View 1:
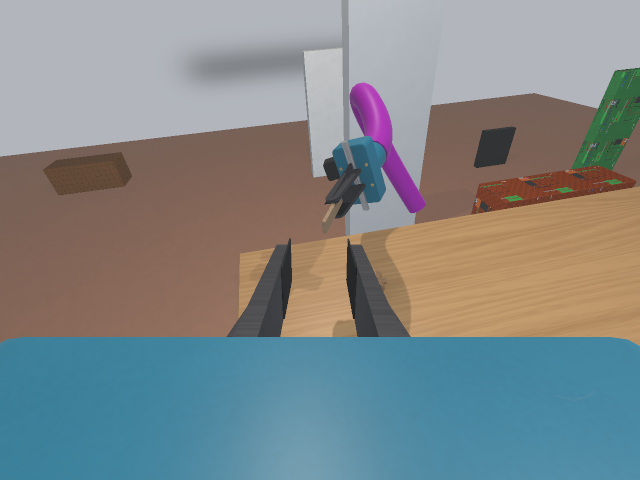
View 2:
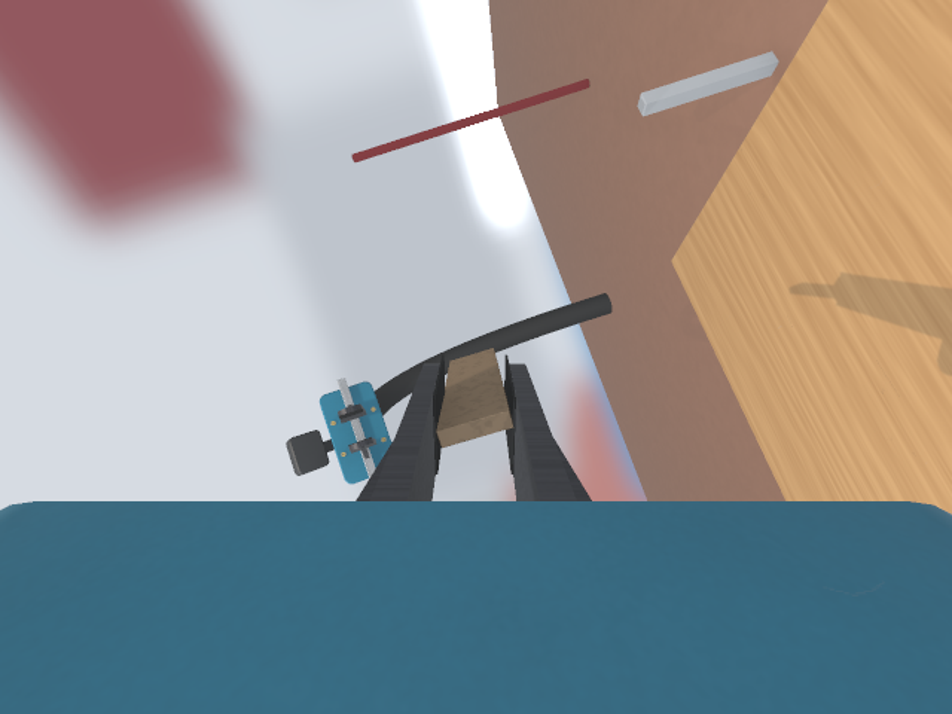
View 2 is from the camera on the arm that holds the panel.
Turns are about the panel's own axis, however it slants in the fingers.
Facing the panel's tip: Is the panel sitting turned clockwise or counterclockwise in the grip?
Clockwise

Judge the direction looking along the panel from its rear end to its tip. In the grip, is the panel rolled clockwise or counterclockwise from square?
Counterclockwise

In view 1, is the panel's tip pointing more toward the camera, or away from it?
Toward
